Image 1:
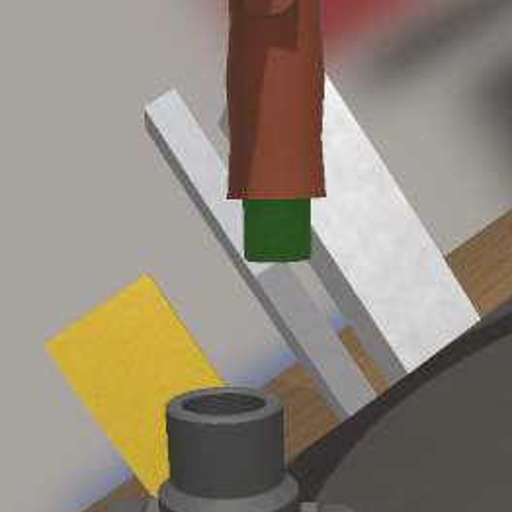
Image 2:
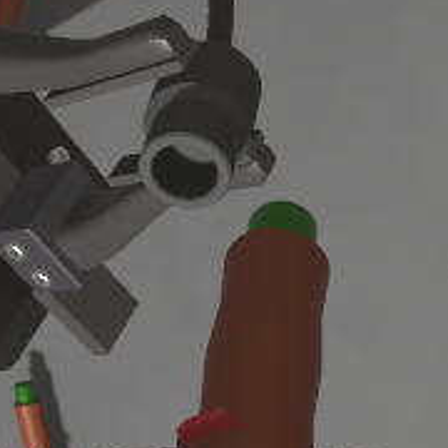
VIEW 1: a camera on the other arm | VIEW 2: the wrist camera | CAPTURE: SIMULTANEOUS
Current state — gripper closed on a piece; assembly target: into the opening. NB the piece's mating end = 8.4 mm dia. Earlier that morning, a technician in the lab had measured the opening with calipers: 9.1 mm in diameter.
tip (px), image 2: (283, 226)
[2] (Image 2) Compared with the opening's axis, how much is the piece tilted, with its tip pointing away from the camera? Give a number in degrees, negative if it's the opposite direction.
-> 0
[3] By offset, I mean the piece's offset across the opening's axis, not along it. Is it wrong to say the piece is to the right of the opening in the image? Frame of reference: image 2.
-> No
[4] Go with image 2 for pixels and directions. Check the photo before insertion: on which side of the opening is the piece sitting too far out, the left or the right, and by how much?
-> The right, 14 mm
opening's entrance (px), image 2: (184, 173)
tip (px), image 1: (277, 259)
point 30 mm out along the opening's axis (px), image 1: (218, 120)
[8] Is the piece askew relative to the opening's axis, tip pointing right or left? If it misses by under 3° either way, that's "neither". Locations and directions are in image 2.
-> neither
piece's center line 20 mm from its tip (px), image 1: (275, 96)
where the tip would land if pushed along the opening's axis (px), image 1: (279, 369)
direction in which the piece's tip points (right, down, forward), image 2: [-0.04, -0.60, 0.80]
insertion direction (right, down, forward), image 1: [0.00, 0.99, 0.12]
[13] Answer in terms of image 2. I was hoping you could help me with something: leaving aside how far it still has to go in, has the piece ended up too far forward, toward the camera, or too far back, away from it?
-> forward
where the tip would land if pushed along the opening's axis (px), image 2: (293, 157)
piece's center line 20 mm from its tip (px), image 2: (265, 348)
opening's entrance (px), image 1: (223, 401)
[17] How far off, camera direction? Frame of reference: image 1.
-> 14 mm too far from the camera.
